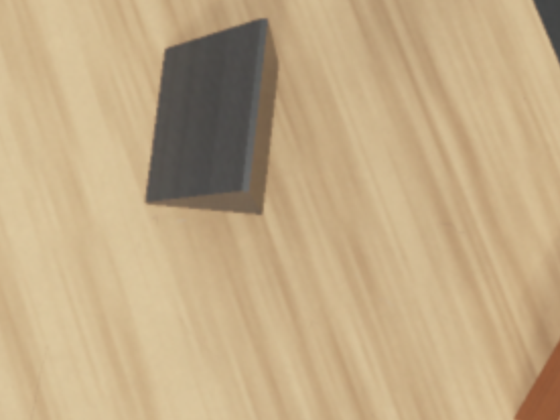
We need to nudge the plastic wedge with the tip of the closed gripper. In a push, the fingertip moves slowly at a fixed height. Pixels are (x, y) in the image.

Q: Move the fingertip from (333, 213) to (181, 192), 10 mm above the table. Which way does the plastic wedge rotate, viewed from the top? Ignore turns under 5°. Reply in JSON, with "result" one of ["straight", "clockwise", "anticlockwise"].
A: {"result": "clockwise"}
